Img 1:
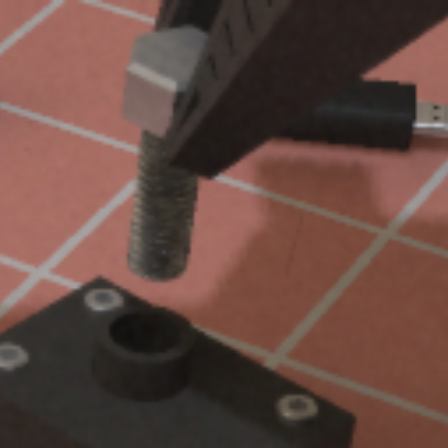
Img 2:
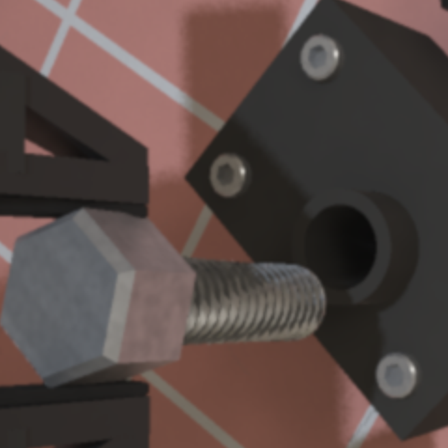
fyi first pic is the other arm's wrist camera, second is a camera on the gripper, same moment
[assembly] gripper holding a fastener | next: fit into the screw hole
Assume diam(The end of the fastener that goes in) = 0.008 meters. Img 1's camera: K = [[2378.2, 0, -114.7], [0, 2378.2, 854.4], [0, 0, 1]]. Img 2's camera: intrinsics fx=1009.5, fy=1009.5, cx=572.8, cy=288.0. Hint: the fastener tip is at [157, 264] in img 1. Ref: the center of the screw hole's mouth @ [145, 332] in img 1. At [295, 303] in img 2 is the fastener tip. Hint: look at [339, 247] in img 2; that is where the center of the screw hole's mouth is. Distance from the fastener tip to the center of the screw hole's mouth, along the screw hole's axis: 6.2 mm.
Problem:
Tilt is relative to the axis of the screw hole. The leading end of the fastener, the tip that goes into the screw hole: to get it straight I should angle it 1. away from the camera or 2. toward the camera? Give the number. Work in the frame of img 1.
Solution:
2
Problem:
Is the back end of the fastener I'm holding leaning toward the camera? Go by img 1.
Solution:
Yes.
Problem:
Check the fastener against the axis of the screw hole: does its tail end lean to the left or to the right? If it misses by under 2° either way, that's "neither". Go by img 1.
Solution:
neither
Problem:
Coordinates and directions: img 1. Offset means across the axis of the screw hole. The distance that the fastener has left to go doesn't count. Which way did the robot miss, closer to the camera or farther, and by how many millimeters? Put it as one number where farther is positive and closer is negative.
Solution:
+6 mm
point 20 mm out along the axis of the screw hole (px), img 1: [161, 193]
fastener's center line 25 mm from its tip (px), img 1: [178, 90]
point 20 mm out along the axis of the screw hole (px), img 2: [214, 245]
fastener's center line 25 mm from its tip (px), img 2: [107, 299]
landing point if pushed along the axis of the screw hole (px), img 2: [330, 300]
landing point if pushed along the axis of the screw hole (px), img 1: [152, 306]
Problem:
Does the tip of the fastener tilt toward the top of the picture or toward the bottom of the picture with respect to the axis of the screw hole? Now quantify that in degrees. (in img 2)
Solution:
down, 3°
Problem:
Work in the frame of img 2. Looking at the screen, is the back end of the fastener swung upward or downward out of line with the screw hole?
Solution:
upward
